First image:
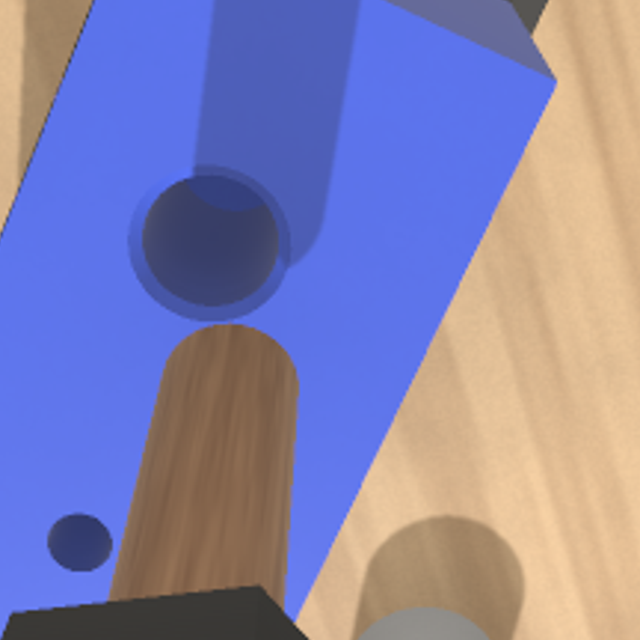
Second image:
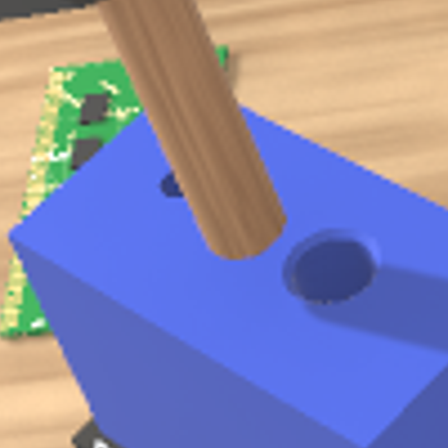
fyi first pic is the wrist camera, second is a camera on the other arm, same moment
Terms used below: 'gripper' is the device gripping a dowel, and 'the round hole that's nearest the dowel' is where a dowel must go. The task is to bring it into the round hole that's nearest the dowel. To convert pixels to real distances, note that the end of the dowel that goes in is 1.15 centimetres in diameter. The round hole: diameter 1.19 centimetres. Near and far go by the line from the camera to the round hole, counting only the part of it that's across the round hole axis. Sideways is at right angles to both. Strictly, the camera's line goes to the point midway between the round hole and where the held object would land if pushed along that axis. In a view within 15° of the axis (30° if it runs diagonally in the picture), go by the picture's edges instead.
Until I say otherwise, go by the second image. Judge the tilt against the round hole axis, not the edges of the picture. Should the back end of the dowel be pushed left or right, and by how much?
Right, 4°
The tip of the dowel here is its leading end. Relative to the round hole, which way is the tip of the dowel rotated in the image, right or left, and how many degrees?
Right, 4 degrees
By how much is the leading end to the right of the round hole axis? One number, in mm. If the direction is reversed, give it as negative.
-9.3
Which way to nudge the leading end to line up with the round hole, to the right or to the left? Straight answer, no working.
Right
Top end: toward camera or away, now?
away
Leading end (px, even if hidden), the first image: [231, 378]
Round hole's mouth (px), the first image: [209, 244]
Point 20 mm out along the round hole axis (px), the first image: [189, 317]
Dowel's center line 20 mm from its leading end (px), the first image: [214, 490]
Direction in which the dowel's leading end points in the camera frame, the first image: [-0.06, -0.41, 0.91]
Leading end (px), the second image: [249, 236]
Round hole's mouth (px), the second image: [331, 265]
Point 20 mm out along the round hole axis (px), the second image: [298, 164]
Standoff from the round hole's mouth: 7.0 mm
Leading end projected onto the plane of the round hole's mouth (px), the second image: [262, 270]
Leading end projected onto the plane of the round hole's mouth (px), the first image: [236, 351]
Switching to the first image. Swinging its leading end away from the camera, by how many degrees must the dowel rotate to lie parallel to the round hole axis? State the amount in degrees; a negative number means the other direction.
4
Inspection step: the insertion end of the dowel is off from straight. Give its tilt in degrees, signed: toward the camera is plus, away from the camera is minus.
4°
